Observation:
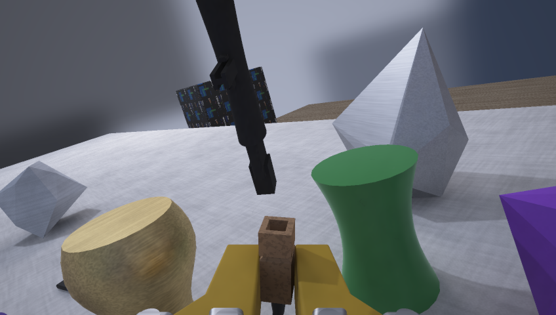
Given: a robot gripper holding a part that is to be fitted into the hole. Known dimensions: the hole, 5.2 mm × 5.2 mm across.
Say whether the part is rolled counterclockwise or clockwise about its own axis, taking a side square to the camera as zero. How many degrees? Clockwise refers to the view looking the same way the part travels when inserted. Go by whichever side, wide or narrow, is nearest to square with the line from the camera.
17 deg clockwise

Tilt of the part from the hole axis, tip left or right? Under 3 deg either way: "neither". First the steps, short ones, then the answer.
Tip at [267, 188]
30 mm back along its center line: [236, 77]
If it were straight, that would be at [264, 66]
The difference has a component of 25.6 px left
At about 4.73 px/mm, that's 25.6 / 4.73 = 5.4 mm
Its rear end leans asin(5.4 / 30) = 10° that way, so its tip points right
So: Right

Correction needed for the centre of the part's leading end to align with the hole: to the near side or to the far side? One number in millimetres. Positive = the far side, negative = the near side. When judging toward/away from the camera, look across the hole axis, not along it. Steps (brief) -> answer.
Tip at [267, 188], hole at [277, 225]
Gap along the axis ≈ 11.1 mm
Pushed straight in, it lands at [268, 226]
Its miss has a component of 1.1 px to the near side
Scale that way ≈ 2.02 px/mm
Offset = 1.1 / 2.02 = 0.5 mm
So: 0.5

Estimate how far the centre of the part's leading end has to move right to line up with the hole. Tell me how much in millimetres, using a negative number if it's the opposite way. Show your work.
Tip at [267, 188], hole at [277, 225]
Gap along the axis ≈ 11.1 mm
Pushed straight in, it lands at [268, 226]
Its miss has a component of 9.3 px left
Scale that way ≈ 3.75 px/mm
Offset = 9.3 / 3.75 = 2.5 mm
So: 2.5

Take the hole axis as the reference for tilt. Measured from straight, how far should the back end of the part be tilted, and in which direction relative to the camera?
16°, away from the camera

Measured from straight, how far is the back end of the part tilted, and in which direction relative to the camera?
16°, toward the camera

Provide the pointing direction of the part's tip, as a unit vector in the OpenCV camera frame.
[0.18, 0.79, 0.58]

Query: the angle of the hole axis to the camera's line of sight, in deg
58
